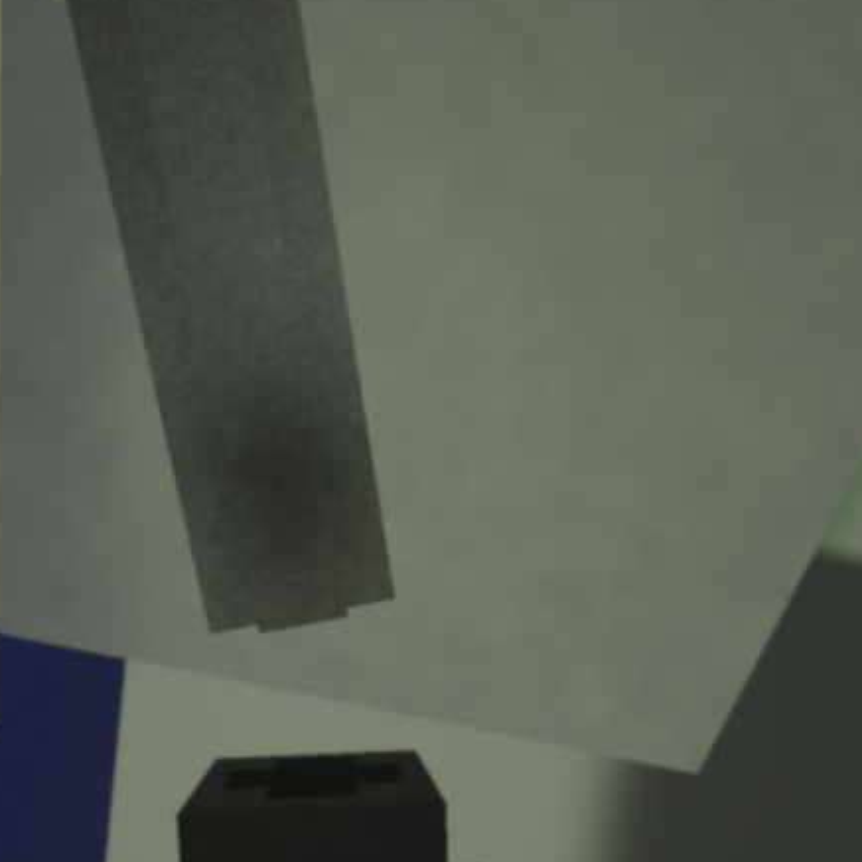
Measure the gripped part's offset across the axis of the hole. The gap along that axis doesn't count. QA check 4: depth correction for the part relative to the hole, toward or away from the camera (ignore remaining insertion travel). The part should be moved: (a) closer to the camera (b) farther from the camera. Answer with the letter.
b

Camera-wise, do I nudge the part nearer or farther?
farther

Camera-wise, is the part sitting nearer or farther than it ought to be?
nearer

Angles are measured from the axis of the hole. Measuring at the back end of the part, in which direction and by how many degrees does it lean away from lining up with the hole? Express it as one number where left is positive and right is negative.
+8°

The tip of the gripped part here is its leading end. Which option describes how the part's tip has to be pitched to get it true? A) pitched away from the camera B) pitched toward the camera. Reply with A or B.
B

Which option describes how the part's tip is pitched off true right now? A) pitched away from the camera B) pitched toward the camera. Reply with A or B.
A
